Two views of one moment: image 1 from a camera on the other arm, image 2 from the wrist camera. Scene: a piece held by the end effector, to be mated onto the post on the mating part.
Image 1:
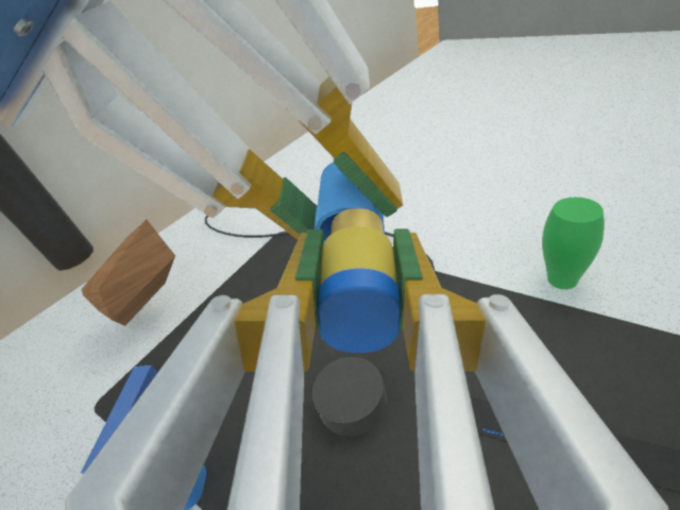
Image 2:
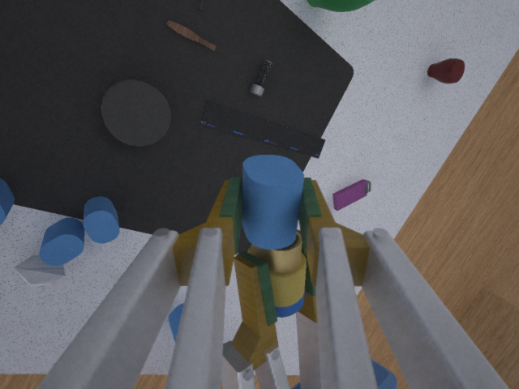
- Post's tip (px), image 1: (356, 237)
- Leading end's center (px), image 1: (350, 238)
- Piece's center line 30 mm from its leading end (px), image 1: (351, 189)
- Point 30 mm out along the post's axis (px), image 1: (355, 190)
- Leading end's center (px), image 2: (268, 228)
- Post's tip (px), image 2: (276, 234)
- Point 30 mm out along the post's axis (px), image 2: (277, 175)
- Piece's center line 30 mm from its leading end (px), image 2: (272, 170)
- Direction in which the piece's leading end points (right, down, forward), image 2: [-0.06, 0.86, 0.50]
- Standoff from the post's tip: 0.0027 m
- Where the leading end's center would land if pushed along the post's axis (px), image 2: (268, 233)
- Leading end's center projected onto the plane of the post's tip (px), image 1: (350, 243)
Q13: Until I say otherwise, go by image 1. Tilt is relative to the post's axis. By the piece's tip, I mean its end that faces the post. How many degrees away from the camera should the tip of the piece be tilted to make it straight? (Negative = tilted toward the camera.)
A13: -4°
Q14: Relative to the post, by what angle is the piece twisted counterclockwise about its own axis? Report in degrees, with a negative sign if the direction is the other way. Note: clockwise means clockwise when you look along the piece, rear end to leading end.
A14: -23
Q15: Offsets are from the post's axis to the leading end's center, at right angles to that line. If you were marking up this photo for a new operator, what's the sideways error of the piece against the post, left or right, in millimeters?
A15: Left, 2.4 mm
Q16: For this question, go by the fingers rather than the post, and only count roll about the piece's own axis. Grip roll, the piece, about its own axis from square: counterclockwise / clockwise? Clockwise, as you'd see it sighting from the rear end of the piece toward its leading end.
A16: Counterclockwise
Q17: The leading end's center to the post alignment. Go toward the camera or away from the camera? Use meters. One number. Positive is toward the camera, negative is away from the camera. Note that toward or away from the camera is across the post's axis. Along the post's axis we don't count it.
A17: 0.0031
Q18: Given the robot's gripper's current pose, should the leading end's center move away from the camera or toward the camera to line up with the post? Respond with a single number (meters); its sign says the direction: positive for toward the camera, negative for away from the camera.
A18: 0.0031
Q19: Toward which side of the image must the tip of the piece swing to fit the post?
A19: Right
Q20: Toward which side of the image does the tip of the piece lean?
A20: Left
